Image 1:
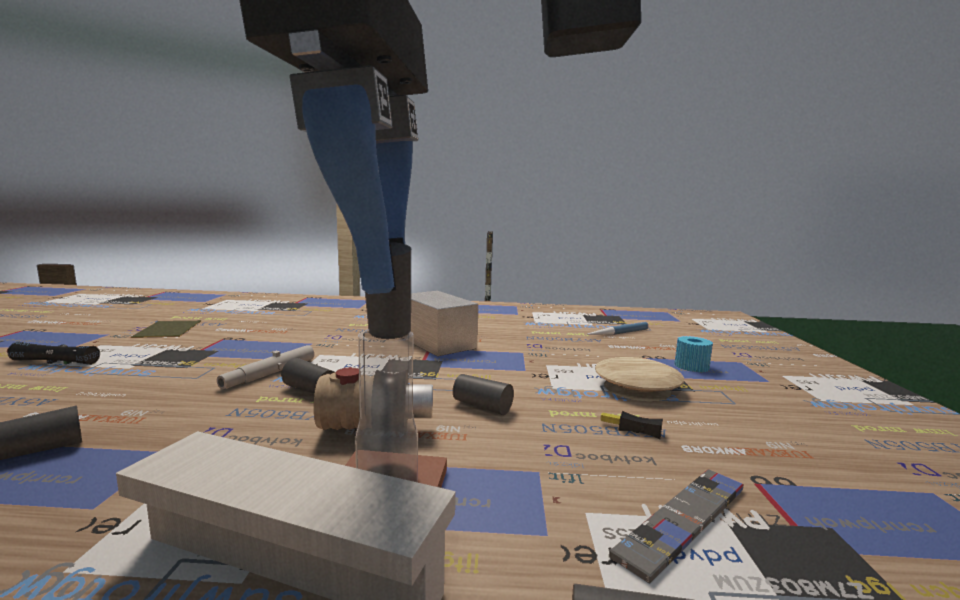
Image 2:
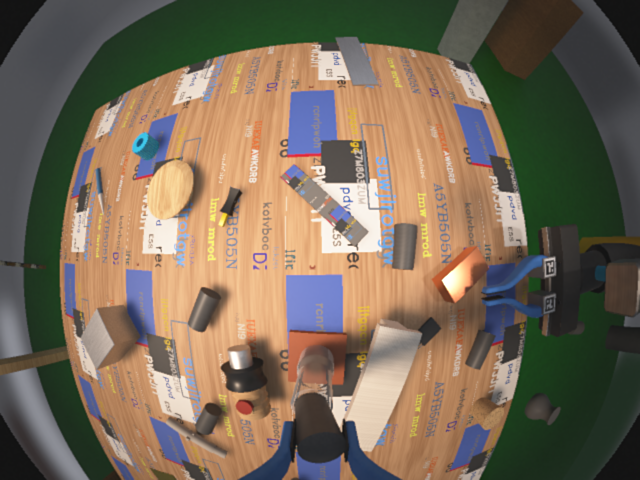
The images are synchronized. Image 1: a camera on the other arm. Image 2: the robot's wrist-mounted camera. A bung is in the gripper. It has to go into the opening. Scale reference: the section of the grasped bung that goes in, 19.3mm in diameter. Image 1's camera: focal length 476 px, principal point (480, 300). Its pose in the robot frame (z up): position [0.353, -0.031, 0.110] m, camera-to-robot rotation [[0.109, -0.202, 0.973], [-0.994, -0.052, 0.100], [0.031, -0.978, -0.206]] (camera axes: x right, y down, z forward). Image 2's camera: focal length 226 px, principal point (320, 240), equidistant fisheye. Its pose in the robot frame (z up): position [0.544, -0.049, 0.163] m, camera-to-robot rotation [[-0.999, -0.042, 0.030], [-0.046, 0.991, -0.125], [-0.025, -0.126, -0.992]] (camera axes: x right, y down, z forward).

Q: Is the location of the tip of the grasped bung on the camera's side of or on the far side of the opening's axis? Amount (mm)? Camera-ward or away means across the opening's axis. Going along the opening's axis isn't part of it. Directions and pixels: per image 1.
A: 0.4 mm to the camera's side
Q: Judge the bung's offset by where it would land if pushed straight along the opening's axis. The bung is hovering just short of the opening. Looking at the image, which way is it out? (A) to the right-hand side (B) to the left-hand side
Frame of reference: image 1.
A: A
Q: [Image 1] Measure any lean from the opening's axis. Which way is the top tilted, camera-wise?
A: Toward the camera.
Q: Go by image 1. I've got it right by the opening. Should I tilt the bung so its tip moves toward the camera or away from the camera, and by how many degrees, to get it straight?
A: Tip toward the camera, 10°
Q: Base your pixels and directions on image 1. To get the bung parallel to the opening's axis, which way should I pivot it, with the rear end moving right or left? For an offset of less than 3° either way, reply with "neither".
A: neither
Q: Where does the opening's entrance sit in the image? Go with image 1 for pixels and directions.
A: (385, 333)
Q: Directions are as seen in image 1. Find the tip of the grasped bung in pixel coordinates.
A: (389, 329)
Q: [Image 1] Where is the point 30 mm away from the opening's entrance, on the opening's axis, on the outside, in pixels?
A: (385, 265)
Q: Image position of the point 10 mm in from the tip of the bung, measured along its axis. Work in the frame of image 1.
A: (389, 308)
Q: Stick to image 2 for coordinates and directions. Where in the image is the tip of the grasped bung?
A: (311, 405)
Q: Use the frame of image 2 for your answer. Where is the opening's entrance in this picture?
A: (311, 406)
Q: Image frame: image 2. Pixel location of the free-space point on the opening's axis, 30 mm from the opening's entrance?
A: (307, 440)
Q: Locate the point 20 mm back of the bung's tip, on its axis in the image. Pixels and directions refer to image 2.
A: (316, 426)
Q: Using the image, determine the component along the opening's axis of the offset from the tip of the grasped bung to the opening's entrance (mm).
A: 1.9
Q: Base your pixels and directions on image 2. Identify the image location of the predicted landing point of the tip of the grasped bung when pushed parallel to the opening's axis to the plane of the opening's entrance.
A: (311, 403)
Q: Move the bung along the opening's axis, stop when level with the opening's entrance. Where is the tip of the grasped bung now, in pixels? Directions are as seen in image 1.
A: (390, 333)
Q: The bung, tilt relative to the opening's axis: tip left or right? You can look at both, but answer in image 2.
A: Left
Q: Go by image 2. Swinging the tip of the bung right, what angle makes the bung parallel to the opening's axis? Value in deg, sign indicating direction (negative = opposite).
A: 10
